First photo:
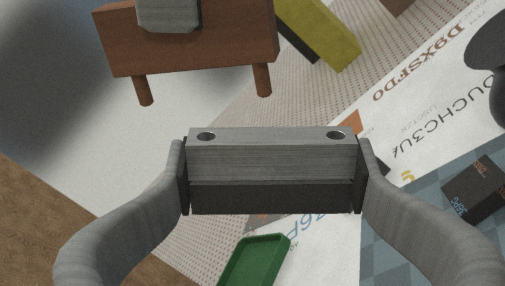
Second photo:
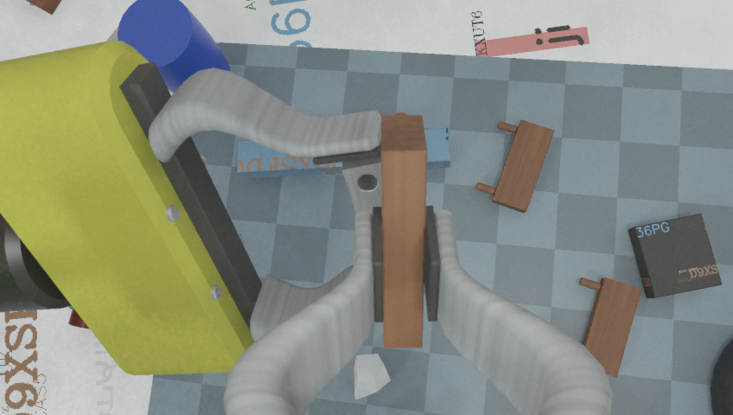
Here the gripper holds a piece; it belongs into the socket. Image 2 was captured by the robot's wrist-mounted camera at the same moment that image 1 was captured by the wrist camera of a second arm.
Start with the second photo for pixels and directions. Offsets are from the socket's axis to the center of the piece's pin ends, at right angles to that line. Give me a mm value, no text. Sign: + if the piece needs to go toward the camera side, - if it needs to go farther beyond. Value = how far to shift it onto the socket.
-21.6
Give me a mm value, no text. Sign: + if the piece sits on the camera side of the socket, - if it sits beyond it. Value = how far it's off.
21.6
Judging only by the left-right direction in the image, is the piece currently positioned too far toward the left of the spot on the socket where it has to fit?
No
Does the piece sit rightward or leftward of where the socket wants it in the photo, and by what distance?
Rightward, 5.2 mm
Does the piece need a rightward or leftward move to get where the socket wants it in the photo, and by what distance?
Leftward, 5.2 mm
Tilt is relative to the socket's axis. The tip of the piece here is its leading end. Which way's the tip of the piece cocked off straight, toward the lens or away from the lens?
Away
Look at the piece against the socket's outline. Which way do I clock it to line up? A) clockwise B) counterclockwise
B
